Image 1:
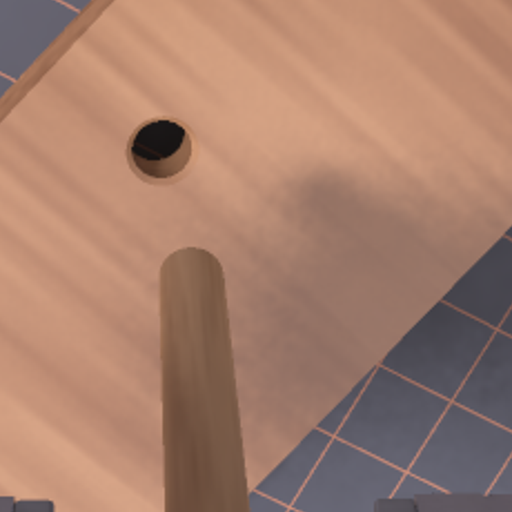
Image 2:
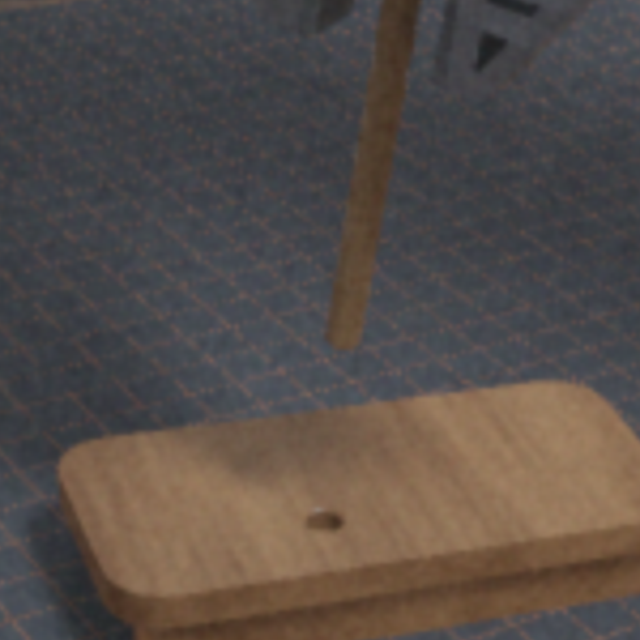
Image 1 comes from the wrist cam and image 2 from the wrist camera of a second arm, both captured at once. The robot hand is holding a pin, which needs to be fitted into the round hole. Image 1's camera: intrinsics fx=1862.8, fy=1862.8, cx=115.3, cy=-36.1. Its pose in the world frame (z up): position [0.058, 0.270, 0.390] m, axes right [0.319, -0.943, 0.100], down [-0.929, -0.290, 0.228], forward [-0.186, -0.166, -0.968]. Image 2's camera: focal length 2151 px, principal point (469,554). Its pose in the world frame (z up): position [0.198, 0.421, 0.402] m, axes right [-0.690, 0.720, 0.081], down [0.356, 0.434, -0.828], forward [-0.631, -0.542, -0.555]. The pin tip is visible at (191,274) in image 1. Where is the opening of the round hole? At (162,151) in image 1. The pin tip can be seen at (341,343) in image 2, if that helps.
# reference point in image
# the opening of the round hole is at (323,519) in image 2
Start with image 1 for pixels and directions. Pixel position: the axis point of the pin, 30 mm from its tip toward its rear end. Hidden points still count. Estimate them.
(204,470)
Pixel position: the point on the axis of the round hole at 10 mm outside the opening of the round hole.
(176,188)
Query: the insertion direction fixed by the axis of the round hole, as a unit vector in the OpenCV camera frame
[-0.10, -0.23, 0.97]
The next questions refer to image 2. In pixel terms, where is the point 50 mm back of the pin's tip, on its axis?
(401,4)
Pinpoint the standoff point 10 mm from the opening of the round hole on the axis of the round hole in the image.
(326,461)
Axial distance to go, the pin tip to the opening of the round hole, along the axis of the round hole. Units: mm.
30 mm
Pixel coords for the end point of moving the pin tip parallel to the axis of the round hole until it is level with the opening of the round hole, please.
(331,524)
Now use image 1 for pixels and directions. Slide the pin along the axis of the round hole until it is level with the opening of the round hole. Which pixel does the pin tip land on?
(145,146)
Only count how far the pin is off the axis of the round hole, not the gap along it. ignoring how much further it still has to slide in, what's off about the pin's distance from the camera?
it's too close
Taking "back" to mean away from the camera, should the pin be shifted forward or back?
back
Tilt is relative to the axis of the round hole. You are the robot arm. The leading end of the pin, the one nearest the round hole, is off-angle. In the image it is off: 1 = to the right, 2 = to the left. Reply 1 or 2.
1
